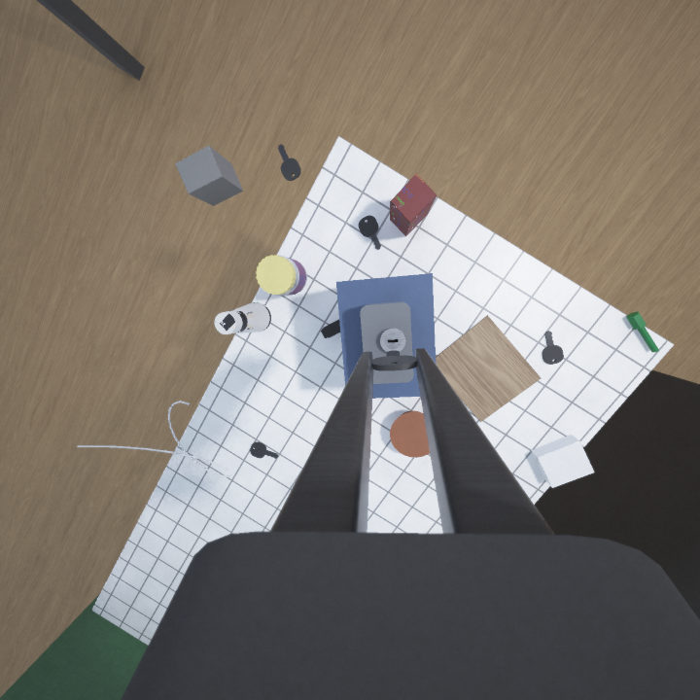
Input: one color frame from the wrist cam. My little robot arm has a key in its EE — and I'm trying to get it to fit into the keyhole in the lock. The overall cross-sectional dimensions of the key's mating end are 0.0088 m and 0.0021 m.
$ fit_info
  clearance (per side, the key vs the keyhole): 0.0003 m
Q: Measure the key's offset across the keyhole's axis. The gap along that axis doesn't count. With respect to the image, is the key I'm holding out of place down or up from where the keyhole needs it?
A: up
